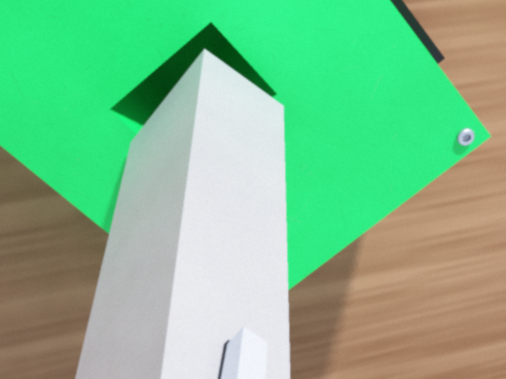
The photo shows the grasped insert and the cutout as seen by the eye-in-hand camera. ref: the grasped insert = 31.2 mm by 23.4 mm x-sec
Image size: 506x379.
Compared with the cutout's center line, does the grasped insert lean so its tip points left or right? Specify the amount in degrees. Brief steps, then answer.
Tip at [206, 122]
50 mm back along its center line: [194, 237]
If it were straight, that would be at [234, 232]
The difference has a component of 40.7 px left
At about 4.91 px/mm, that's 40.7 / 4.91 = 8.3 mm
Its rear end leans asin(8.3 / 50) = 10° that way, so its tip points right
Final answer: 10 degrees right
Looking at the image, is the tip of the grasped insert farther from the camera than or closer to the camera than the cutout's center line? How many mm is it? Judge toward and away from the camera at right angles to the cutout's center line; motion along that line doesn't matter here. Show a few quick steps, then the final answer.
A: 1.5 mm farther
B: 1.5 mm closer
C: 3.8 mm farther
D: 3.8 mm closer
Tip at [206, 122], cutout at [194, 101]
Gap along the axis ≈ 4.6 mm
Pushed straight in, it lands at [204, 113]
Its miss has a component of 14.2 px farther from the camera
Scale that way ≈ 3.7 px/mm
Offset = 14.2 / 3.7 = 3.8 mm
Final answer: C
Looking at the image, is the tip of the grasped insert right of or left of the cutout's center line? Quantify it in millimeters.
1.6 mm right
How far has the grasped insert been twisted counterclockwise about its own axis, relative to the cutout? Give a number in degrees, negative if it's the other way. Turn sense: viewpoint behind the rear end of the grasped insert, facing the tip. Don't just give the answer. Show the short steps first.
Across its tip, its midline runs from [170, 97] to [242, 146]
Matched to the cutout, that would run from [176, 90] to [235, 152]
So it's rolled about 13° counterclockwise
Final answer: 13
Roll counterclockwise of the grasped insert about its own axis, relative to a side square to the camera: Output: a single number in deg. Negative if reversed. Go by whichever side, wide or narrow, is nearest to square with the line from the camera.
-30
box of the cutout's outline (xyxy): [109, 21, 277, 174]
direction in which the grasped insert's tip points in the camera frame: [-0.06, -0.62, 0.78]
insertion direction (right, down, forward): [-0.22, -0.60, 0.77]
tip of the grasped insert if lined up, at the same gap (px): [196, 109]
